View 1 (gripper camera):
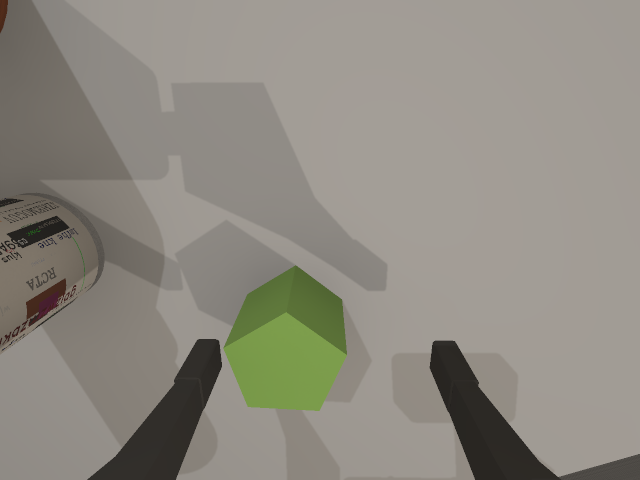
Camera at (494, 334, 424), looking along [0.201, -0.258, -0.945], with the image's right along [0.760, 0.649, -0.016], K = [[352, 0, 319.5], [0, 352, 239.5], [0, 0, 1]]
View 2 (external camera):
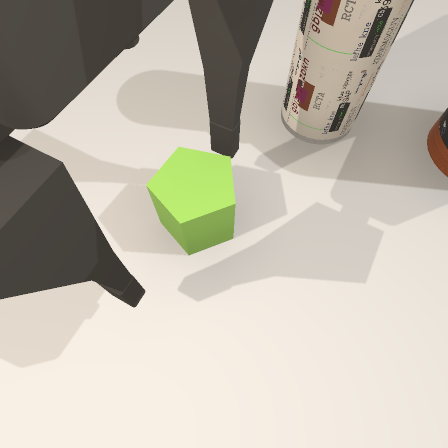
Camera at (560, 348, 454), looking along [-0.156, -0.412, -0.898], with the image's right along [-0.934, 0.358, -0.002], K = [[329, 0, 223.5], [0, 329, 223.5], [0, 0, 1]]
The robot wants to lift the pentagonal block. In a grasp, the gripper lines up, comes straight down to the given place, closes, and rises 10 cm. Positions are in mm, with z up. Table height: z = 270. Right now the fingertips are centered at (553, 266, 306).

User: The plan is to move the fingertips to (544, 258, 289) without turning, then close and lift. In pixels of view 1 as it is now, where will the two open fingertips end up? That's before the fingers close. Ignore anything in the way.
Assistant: (206, 330) and (394, 331)

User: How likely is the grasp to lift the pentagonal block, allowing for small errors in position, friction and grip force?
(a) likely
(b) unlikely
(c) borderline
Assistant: a

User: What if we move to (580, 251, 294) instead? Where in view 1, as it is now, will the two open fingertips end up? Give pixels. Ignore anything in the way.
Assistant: (257, 390) and (440, 392)

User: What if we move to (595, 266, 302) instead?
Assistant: (303, 401) and (496, 403)

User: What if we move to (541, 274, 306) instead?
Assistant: (208, 323) and (424, 324)

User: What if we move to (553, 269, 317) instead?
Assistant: (216, 367) and (444, 369)
